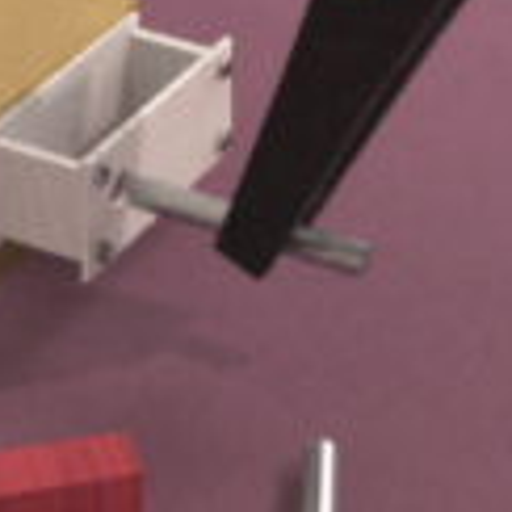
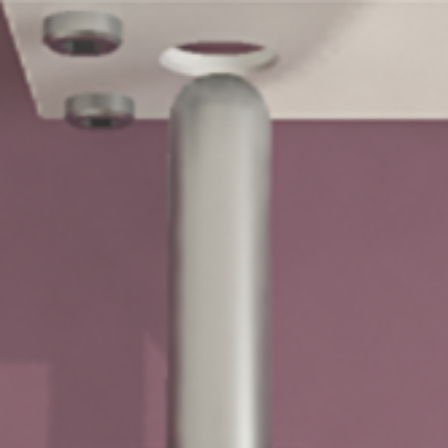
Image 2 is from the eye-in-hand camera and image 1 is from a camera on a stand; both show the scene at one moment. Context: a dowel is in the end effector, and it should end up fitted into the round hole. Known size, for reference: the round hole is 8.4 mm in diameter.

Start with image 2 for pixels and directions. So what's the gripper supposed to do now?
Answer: It's lined up and straight, so guide it straight in.
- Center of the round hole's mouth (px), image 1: [121, 187]
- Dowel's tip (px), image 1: [126, 188]
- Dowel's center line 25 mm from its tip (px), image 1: [221, 217]
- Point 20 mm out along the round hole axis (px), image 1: [197, 210]
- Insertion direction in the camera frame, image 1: [-0.86, -0.22, 0.46]
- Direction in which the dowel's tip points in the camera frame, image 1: [-0.86, -0.22, 0.46]
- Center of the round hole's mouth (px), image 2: [219, 59]
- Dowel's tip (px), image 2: [219, 75]
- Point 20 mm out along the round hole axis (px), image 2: [219, 316]
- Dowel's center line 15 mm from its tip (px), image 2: [219, 267]
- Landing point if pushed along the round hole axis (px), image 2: [219, 58]
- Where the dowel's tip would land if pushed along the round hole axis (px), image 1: [121, 186]
